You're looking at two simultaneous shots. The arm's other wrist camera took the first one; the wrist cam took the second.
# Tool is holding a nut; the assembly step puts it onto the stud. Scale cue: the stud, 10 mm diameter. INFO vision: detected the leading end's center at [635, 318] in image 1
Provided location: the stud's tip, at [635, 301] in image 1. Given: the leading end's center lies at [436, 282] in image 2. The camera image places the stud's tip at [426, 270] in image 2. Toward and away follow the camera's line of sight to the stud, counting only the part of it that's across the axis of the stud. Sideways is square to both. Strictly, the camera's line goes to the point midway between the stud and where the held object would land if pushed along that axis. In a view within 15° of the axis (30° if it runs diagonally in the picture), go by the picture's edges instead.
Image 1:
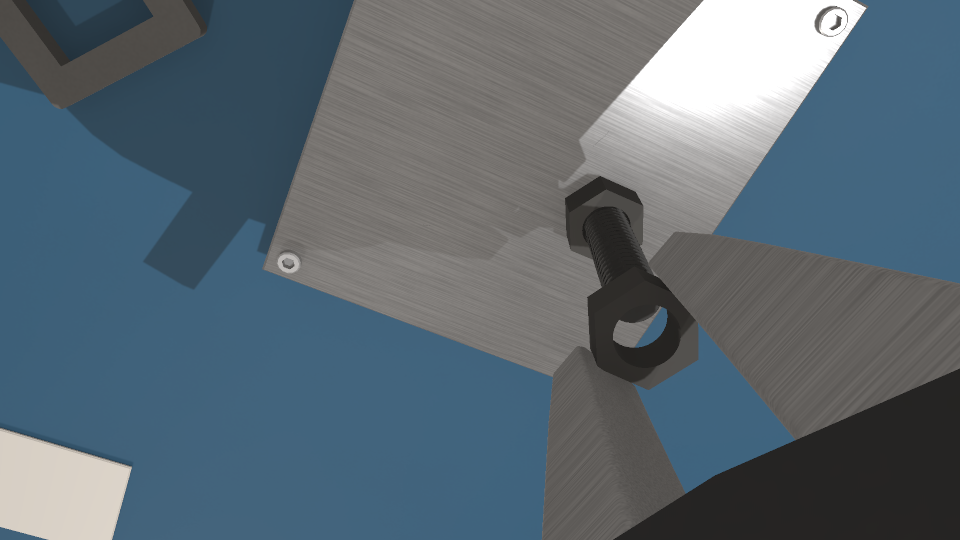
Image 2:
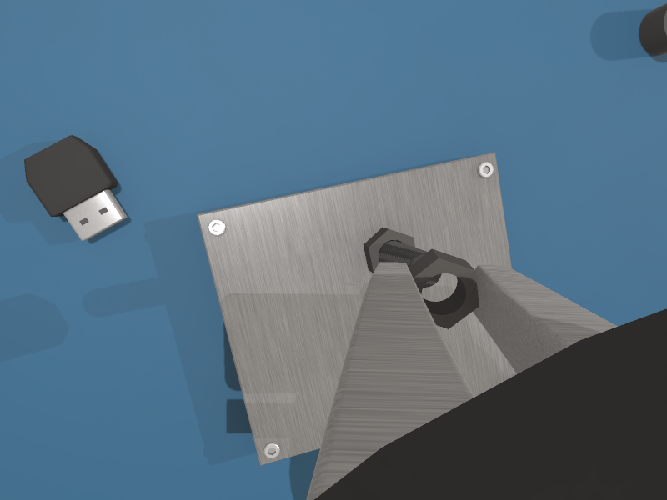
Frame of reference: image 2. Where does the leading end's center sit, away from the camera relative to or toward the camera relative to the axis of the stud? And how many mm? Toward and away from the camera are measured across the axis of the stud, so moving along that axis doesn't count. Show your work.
Image 2: leading end at [436, 282], stud at [426, 270]
Image 1: leading end at [635, 318], stud at [635, 301]
Let g be the gap along the axis, d the offset away from image 2's camera, and s the offset downward in image 2
s ≈ 1.7 mm
In image 2 it looks 3.6 mm out along the axis: 0.39 g + 0.92 d - 0.02 s = 3.6
In image 1 it looks 2.7 mm out along the axis: 0.55 g + 0.05 d - 0.83 s = 2.7
Solving: g = 7.4 mm, d = 0.8 mm
Answer: 0.8 mm away
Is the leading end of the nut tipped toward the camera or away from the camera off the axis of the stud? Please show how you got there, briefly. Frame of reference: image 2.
Leading end at [436, 282]
10 mm back along its center line: [445, 296]
If it were straight, that would be at [452, 290]
The difference has a component of 3.4 px toward the camera
At about 3.94 px/mm, that's 3.4 / 3.94 = 0.9 mm
Its rear end leans asin(0.9 / 10) = 5° that way, so its leading end points away from the camera
Answer: away
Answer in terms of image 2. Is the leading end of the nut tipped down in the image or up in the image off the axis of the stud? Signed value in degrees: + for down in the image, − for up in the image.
-12
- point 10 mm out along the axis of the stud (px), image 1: [647, 332]
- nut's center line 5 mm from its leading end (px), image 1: [642, 328]
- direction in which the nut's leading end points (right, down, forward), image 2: [0.02, -0.27, 0.96]
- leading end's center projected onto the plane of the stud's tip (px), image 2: [426, 277]
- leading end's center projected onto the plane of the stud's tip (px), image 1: [627, 296]
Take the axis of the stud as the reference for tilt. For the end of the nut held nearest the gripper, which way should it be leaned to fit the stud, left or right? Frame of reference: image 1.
left
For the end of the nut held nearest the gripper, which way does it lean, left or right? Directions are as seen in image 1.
right
